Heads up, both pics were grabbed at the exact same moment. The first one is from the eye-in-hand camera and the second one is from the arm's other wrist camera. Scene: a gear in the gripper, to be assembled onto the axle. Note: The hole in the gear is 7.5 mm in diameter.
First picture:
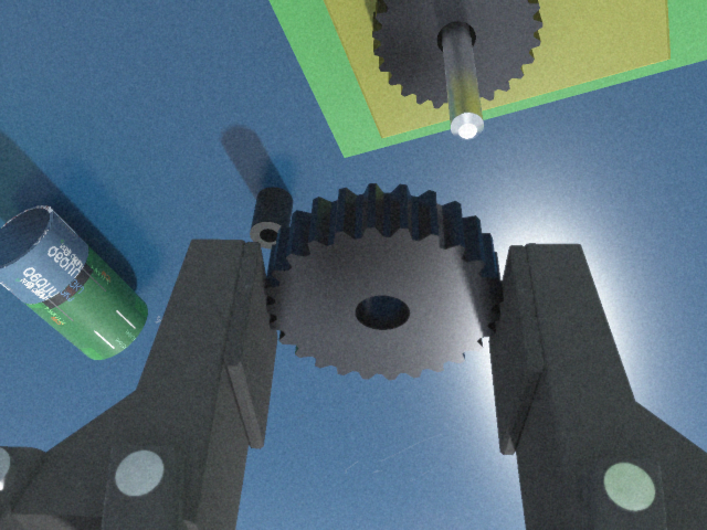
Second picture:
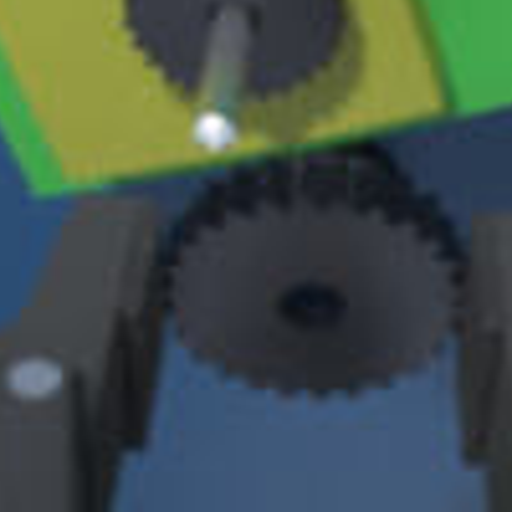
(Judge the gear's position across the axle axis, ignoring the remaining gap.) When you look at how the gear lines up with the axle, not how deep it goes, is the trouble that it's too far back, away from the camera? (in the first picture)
Yes

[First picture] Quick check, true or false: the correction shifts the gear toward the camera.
True

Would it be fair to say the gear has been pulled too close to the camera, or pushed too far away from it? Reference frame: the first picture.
pushed

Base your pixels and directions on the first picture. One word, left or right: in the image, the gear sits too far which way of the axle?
left

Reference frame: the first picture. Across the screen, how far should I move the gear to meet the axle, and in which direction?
14.1 mm to the right

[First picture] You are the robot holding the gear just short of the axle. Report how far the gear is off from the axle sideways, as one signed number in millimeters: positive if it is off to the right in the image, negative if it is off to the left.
-14.1 mm
